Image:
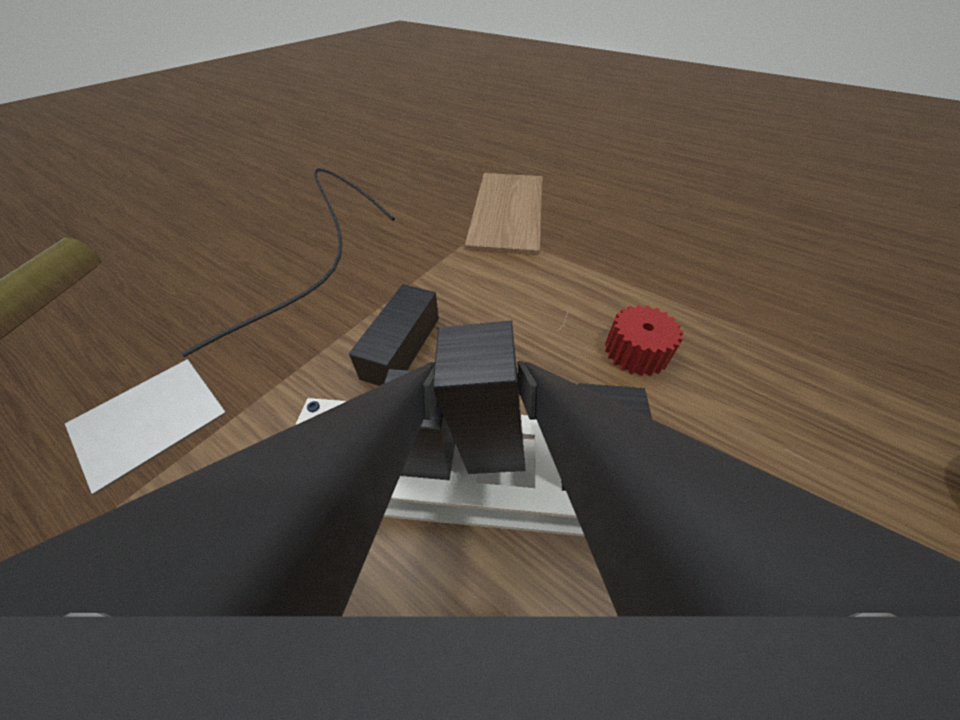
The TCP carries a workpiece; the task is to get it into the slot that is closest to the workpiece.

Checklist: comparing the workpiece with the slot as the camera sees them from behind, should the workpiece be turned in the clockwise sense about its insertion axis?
Yes
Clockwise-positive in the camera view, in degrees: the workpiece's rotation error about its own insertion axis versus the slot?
-5.3°
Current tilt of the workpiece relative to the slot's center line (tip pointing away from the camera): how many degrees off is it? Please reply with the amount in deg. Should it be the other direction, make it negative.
+2.7
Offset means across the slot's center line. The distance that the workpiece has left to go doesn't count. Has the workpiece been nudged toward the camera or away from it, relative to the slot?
Away from it
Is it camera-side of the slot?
No.
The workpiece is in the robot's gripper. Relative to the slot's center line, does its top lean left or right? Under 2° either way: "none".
left
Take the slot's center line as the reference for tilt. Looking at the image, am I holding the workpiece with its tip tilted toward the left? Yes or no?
No
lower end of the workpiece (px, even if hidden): (496, 446)
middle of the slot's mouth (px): (506, 457)
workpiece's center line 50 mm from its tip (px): (481, 384)
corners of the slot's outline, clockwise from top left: (480, 430), (535, 434), (535, 488), (475, 482)
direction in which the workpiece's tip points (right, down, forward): [0.13, 0.62, 0.78]
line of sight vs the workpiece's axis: 25.8°
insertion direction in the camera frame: [0.00, 0.64, 0.76]
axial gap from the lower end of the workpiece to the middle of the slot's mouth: 4.4 mm
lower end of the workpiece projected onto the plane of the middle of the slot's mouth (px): (495, 450)
